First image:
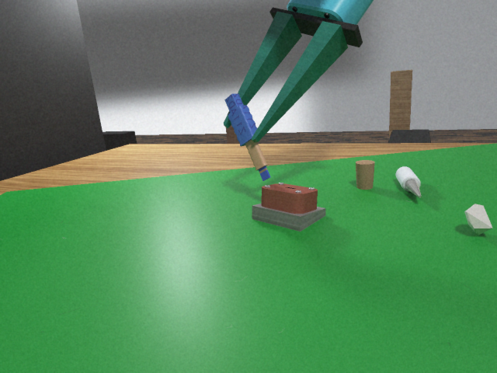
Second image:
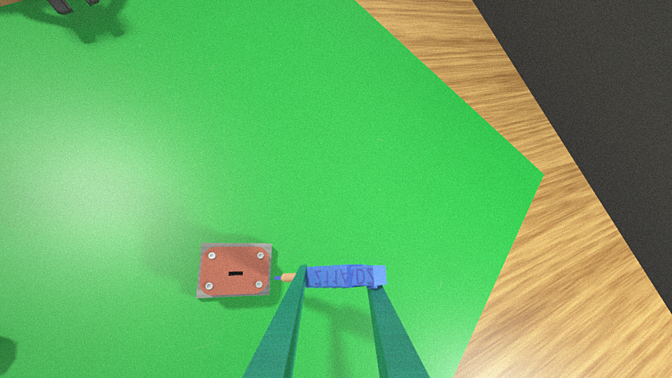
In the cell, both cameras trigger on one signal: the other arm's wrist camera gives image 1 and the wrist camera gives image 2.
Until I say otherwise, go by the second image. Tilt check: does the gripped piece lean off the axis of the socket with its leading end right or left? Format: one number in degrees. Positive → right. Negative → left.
-29
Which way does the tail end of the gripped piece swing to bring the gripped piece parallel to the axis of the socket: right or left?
Left
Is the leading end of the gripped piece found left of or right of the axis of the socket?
Right
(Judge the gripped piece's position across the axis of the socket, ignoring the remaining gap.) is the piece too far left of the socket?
no
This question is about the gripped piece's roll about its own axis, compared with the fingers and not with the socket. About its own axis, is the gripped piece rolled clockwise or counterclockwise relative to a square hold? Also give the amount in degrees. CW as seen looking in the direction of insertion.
3° counterclockwise
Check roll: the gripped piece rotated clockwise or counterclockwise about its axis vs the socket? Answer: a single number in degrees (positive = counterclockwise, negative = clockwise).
0
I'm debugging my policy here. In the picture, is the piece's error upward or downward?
Downward
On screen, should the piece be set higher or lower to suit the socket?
higher
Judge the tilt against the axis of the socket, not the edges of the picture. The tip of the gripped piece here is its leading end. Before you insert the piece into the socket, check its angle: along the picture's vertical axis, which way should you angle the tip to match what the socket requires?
Up
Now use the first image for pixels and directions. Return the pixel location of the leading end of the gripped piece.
(266, 179)
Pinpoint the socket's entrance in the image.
(290, 188)
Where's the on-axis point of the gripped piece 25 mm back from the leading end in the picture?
(255, 152)
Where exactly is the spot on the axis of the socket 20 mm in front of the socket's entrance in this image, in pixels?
(291, 162)
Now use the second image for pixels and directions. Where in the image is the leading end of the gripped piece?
(279, 277)
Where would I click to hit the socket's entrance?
(235, 273)
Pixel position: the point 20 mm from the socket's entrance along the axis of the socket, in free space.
(235, 275)
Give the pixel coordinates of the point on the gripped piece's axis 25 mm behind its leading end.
(305, 277)
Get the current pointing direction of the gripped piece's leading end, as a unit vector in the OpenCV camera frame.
[-0.73, 0.22, 0.64]
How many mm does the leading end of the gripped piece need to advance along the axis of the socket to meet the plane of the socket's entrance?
3 mm
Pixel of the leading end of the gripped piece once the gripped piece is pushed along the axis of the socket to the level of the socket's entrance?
(278, 277)
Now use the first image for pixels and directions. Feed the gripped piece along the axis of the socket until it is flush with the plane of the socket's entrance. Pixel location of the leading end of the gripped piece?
(266, 183)
